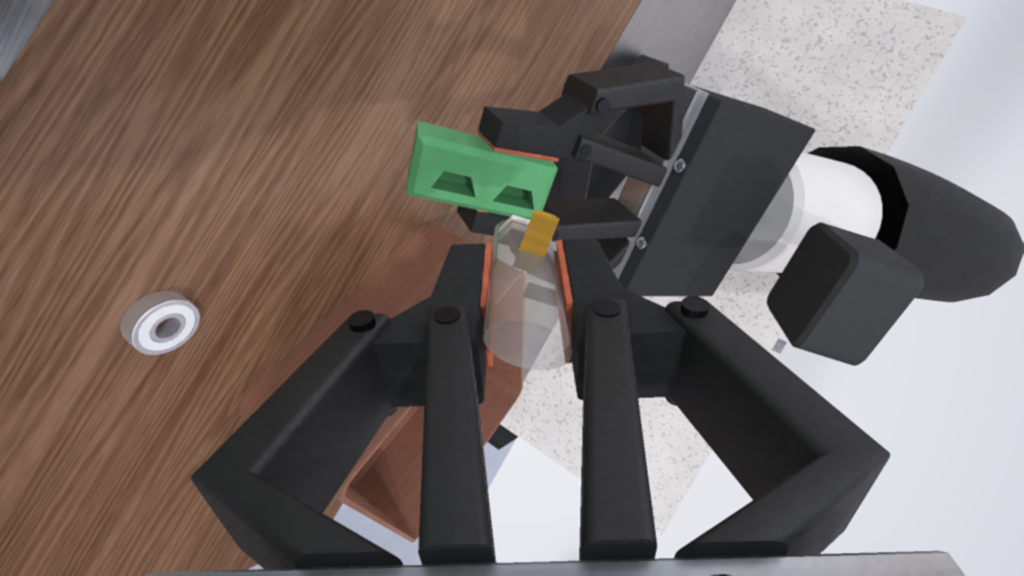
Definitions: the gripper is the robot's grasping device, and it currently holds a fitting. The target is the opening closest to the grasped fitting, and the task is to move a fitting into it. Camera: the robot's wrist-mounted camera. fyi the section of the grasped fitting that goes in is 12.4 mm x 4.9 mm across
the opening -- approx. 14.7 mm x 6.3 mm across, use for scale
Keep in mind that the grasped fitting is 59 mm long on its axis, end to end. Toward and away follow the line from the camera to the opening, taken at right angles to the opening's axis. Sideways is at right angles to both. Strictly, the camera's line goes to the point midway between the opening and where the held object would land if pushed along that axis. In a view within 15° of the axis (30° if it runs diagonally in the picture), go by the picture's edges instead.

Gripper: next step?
Tilt the fitting's back end 6° right and 10° away from the camera, pivoting on its tip. Roll it 2° counterclockwise, as seen from its back end. Shift the fitting 0.001 m right and 0.004 m away from the camera. Then guide it straight in.
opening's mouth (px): [516, 197]
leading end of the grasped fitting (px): [522, 225]
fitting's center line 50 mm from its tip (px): [526, 317]
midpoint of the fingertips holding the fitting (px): [524, 270]
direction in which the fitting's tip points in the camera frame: [0.01, -0.46, 0.89]
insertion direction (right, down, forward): [-0.17, -0.56, 0.81]
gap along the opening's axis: 0.026 m
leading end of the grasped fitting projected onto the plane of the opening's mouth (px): [508, 189]
